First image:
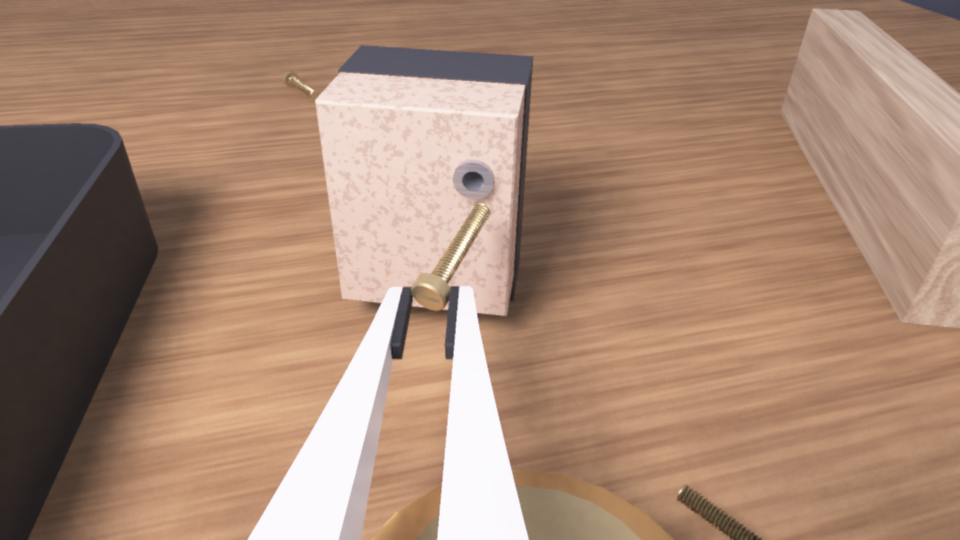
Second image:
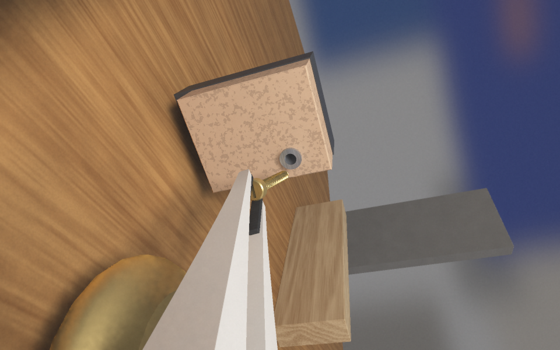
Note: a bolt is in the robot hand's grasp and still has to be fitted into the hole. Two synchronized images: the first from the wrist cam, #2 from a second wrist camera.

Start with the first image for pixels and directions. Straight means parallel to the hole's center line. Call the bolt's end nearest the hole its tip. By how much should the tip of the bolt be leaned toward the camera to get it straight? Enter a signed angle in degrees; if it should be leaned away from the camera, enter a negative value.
-16°
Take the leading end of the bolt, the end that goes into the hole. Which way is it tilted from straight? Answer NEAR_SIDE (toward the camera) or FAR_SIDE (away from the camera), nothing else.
NEAR_SIDE
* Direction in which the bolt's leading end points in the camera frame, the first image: [0.40, -0.70, 0.60]
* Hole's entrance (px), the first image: (473, 181)
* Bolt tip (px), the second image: (284, 175)
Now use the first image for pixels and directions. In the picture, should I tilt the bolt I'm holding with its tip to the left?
Yes
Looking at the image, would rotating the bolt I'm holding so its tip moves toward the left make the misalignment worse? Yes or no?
No
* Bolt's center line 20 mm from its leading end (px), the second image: (266, 183)
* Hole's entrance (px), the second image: (290, 159)
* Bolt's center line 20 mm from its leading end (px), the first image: (450, 260)
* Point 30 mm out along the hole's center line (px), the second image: (282, 185)
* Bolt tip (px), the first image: (482, 209)
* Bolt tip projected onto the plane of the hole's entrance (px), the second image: (286, 167)
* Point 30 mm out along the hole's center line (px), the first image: (454, 240)
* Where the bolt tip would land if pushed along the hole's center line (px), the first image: (487, 192)
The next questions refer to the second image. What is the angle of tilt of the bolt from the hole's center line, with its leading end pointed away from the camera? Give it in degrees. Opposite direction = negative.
7
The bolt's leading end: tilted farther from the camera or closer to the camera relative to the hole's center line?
Farther
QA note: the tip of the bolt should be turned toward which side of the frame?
Left
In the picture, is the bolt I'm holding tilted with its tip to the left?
No
